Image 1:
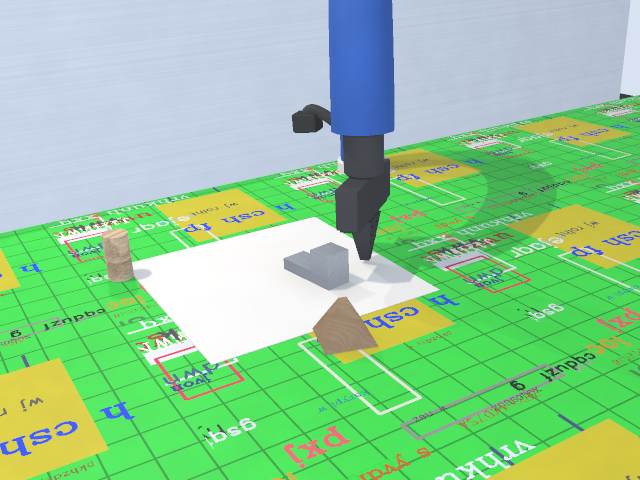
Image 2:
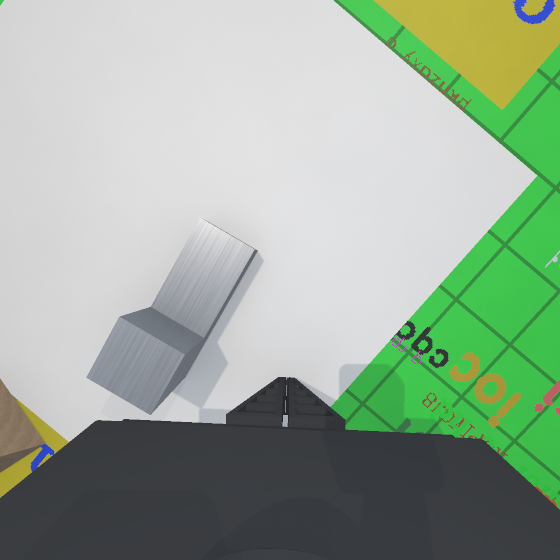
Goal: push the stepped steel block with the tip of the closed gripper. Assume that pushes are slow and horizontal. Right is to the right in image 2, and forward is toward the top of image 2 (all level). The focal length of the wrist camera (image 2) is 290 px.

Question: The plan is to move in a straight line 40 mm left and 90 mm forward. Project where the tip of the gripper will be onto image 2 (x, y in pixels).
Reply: [217, 233]

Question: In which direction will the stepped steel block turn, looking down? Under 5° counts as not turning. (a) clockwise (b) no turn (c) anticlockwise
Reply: c

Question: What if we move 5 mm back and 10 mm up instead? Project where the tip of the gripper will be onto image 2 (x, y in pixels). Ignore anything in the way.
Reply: [286, 402]
